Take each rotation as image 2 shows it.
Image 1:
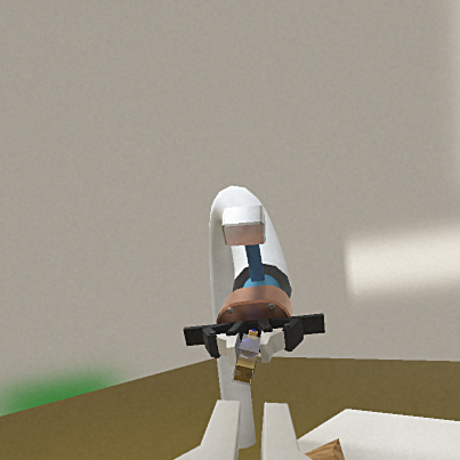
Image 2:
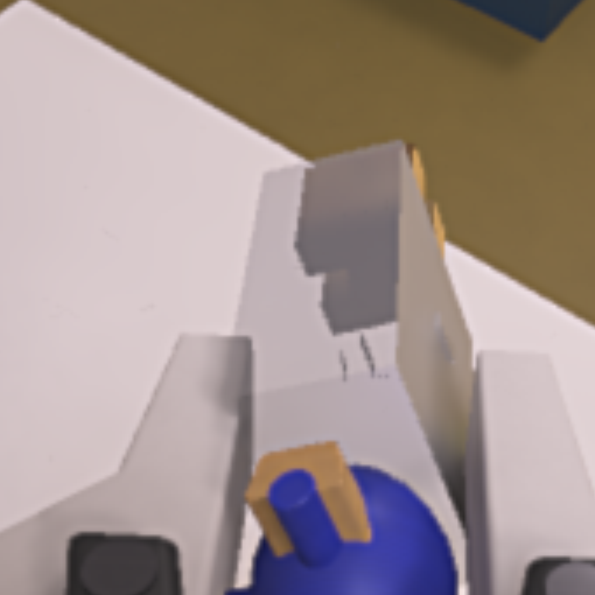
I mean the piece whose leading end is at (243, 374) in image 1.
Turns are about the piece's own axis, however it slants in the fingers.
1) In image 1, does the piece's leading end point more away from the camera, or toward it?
toward
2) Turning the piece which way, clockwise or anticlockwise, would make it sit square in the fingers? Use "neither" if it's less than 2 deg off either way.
clockwise
